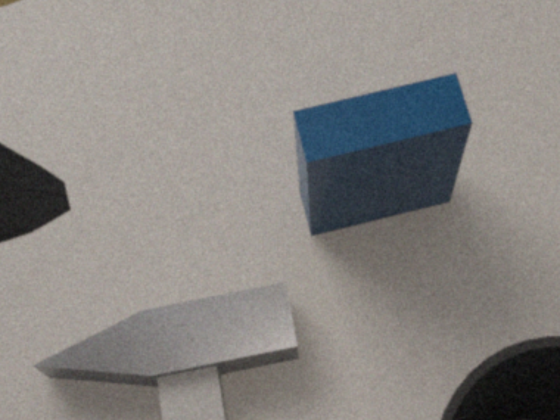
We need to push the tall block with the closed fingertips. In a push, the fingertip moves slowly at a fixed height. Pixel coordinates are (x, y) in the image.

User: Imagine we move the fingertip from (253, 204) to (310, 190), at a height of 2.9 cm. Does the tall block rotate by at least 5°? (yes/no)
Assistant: no
